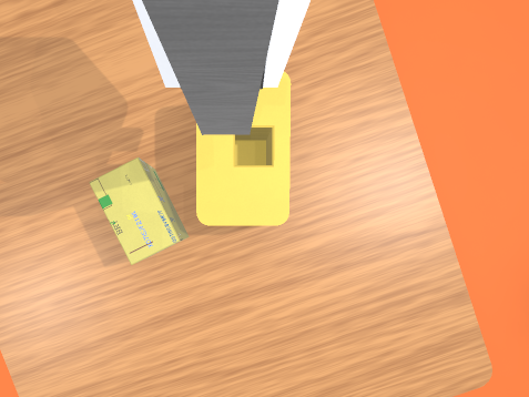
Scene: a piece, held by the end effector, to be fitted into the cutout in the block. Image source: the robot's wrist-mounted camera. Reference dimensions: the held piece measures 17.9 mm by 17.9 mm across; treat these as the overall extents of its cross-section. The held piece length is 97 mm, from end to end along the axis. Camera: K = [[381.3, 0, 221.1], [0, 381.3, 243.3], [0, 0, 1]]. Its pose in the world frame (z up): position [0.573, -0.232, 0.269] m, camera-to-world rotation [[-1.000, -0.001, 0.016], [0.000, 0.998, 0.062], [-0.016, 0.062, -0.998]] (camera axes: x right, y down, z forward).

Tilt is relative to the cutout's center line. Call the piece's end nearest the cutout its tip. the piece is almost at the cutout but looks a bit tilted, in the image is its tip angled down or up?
its tip is angled up.
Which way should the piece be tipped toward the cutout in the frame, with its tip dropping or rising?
dropping
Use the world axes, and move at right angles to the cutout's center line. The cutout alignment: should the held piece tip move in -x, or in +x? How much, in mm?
-x, 15.0 mm
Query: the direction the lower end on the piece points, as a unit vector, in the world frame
[-0.02, -0.03, -1.00]
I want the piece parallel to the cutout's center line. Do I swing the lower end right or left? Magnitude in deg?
left, 1°
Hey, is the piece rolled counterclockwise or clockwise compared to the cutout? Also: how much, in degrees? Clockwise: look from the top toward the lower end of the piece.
0°
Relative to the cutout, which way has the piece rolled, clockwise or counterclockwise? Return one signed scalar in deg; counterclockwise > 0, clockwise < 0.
0
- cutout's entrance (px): [253, 146]
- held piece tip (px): [225, 110]
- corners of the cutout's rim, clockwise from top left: [235, 127], [272, 127], [272, 165], [235, 165]
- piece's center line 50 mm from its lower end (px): [221, 58]
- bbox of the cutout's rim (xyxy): [235, 127, 272, 165]
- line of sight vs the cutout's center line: 11°
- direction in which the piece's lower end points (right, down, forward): [0.03, -0.10, 0.99]
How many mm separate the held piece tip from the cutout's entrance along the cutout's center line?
Unclear from nearly end-on: probably 47 to 70 mm. A side view would help.
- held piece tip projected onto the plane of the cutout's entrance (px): [226, 145]
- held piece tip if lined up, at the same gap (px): [266, 111]
